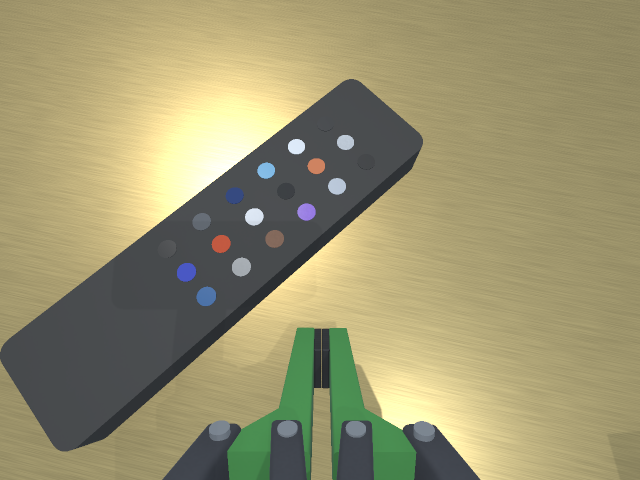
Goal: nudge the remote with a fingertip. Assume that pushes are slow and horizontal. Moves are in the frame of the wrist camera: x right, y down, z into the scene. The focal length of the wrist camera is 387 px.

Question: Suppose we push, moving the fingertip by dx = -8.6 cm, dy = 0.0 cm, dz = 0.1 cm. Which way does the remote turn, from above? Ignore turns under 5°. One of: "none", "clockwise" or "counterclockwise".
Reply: clockwise
